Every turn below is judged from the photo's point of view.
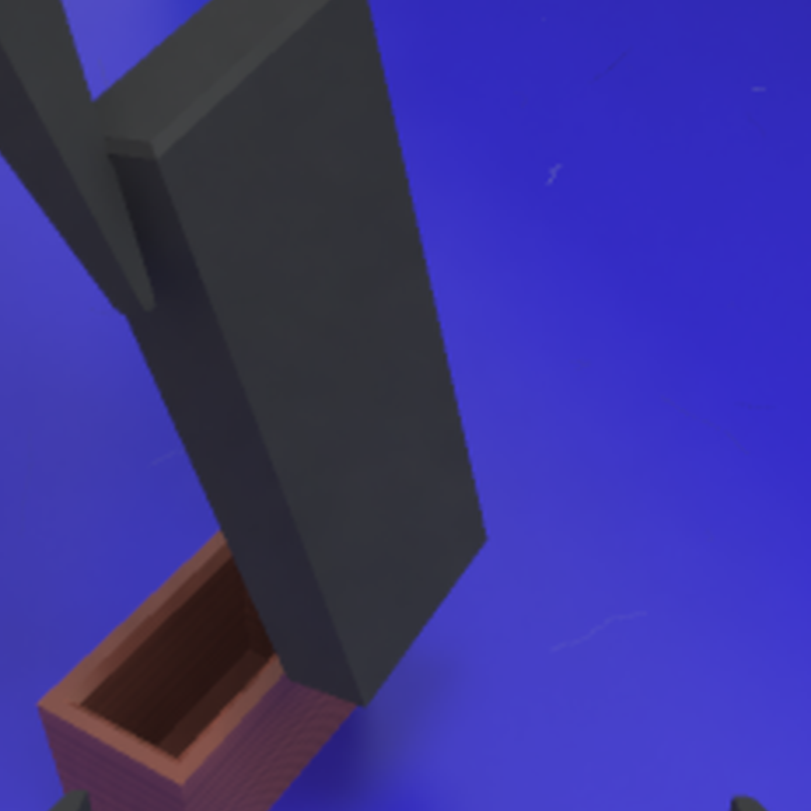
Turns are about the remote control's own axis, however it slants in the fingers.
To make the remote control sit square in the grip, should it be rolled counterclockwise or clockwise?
counterclockwise
